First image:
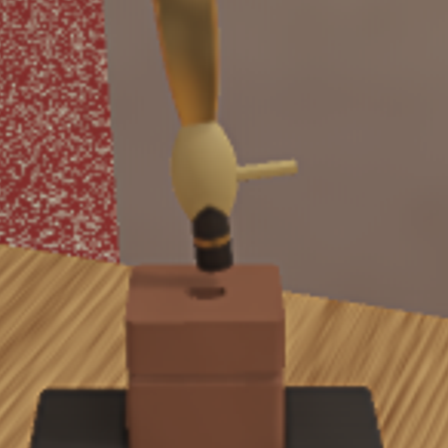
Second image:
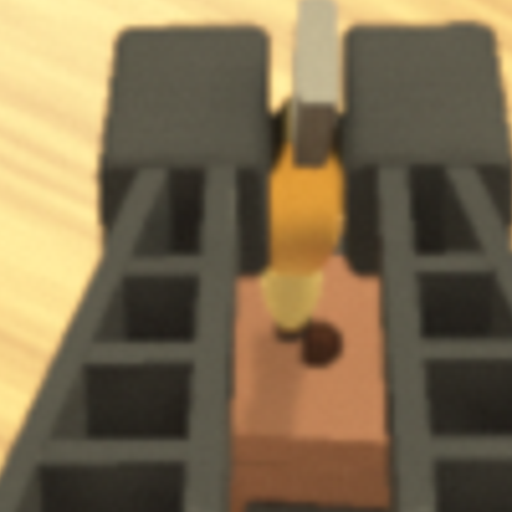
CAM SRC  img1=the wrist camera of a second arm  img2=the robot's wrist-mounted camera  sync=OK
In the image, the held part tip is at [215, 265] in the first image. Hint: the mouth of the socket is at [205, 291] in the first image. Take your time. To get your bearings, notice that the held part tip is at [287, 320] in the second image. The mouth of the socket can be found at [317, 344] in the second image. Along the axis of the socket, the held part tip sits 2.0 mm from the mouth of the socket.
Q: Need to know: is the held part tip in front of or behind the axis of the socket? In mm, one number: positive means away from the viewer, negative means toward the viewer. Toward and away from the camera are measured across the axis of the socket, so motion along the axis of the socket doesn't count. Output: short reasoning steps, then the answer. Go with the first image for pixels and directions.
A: The first image: tip at [215, 265], socket at [205, 291]
The second image: tip at [287, 320], socket at [317, 344]
Let g be the gap along the axis, d the offset away from the first image's camera, and s the offset to the right in the first image
s ≈ 1.1 mm
In the first image it looks 2.8 mm out along the axis: 0.93 g + 0.37 d = 2.8
In the second image it looks -2.5 mm across the axis (right is positive): -1.0 d + 0.05 s = -2.5
Solving: g = 2.0 mm, d = 2.6 mm
So: 2.6
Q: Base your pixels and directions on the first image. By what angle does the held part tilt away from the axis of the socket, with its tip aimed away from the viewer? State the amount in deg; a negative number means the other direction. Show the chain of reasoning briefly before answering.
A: If it were straight, the held part would be seen about 69° from end-on
It's seen about 67° from end-on
Its tail end leans 69 - 67 = 2° toward the viewer, so its tip points away from the viewer
So: 2
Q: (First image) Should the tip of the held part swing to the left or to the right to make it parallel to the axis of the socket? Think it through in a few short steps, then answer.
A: Tip at [215, 265]
20 mm back along its center line: [193, 80]
If it were straight, that would be at [214, 76]
The difference has a component of 21.2 px to the left
At about 10.0 px/mm, that's 21.2 / 10.0 = 2.1 mm
Its tail end leans asin(2.1 / 20) = 6° that way, so its tip points to the right
So: left
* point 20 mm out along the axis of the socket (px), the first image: [203, 102]
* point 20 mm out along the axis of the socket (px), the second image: [318, 236]
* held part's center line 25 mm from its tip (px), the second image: [299, 213]
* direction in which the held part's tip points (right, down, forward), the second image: [-0.04, 0.43, 0.90]
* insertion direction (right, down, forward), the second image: [0.00, 0.52, 0.85]
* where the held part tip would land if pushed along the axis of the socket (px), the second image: [287, 330]
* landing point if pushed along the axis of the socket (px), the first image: [215, 282]
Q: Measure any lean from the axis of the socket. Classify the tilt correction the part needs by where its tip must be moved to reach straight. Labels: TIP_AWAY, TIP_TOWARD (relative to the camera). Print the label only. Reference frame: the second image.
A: TIP_TOWARD
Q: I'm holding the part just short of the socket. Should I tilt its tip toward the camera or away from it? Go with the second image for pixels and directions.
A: Toward the camera.
